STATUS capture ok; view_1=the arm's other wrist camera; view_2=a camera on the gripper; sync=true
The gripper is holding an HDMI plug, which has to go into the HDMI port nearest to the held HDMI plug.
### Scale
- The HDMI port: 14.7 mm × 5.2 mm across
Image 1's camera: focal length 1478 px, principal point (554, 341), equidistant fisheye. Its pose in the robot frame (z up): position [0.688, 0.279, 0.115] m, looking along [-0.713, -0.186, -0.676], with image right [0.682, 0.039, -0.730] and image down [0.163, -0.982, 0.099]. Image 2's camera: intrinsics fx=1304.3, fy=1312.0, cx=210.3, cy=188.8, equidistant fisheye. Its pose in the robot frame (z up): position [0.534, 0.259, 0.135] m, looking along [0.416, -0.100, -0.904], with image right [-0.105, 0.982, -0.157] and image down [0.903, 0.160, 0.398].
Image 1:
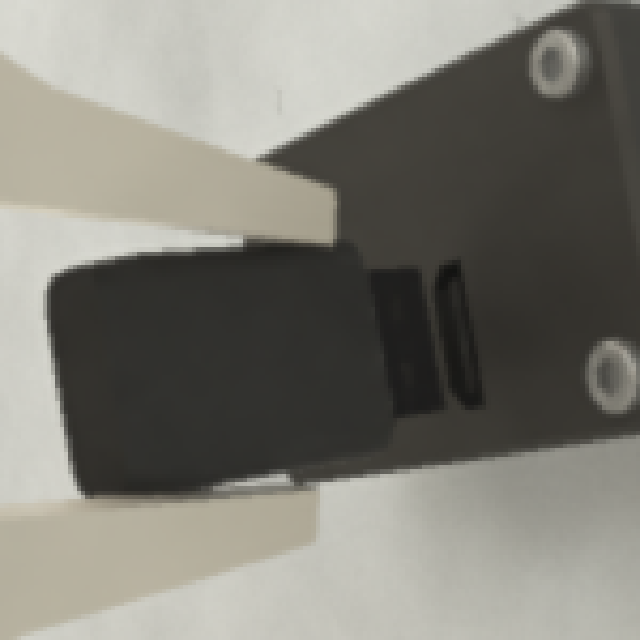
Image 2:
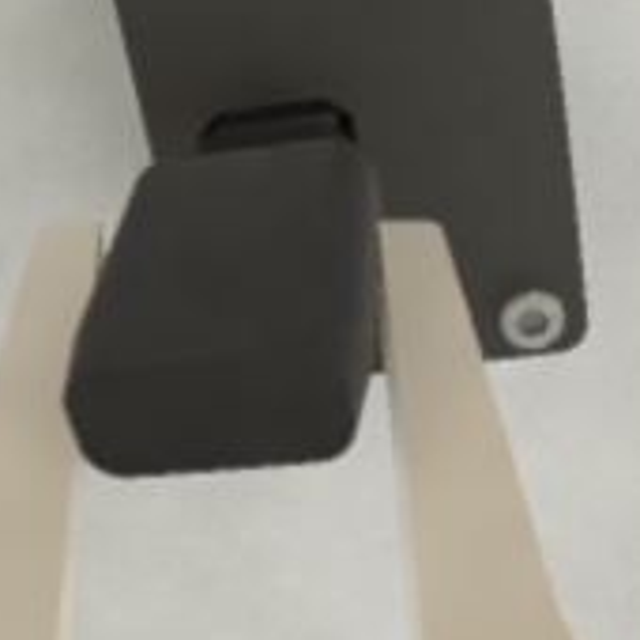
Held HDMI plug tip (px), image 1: (419, 341)
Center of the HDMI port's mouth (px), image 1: (456, 336)
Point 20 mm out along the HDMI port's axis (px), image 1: (285, 358)
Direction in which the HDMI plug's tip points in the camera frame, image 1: [0.66, -0.09, 0.75]
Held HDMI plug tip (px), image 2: (268, 148)
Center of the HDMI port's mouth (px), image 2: (275, 131)
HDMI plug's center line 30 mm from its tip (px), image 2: (223, 350)
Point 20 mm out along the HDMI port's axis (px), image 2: (246, 224)
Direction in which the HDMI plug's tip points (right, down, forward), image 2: [0.14, -0.49, 0.86]
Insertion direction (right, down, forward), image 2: [0.16, -0.40, 0.90]
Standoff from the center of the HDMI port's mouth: 4.6 mm
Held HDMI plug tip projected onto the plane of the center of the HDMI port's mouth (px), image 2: (274, 130)
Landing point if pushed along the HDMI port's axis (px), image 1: (455, 336)
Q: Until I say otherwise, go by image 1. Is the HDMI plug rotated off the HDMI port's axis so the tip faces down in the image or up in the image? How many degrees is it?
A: 0.0°
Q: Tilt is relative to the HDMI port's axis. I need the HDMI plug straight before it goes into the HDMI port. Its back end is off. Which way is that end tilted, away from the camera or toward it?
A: Toward the camera.
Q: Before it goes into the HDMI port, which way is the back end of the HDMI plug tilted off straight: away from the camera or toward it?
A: The back end is tilted 5.7° toward the camera.
